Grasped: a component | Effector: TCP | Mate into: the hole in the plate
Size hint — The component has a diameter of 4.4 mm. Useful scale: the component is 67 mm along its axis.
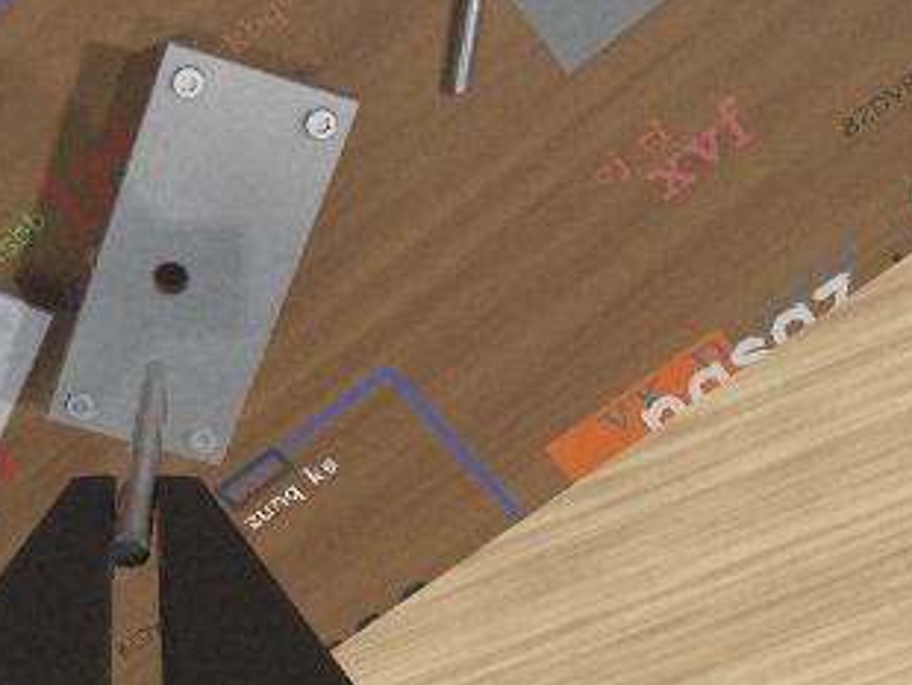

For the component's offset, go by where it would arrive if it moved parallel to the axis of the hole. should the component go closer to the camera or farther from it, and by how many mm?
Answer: closer to the camera, 2 mm

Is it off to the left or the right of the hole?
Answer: left

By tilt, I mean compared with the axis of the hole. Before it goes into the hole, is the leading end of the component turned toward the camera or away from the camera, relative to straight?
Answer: away

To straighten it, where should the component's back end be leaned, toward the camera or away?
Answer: It should be leaned away from the camera.

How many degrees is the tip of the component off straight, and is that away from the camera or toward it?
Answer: 10°, away from the camera

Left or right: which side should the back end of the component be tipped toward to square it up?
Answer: Right
